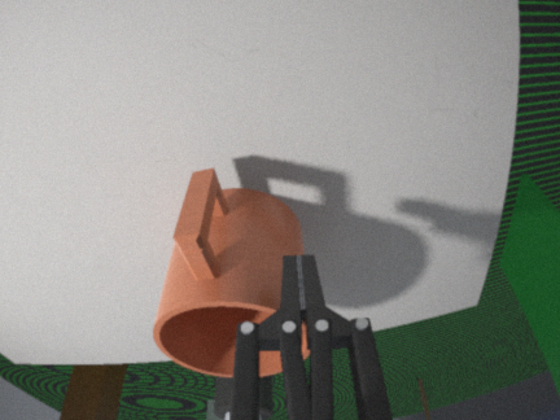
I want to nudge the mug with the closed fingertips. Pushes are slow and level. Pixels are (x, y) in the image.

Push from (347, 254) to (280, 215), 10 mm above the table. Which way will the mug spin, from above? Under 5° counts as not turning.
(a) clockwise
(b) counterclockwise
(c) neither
b
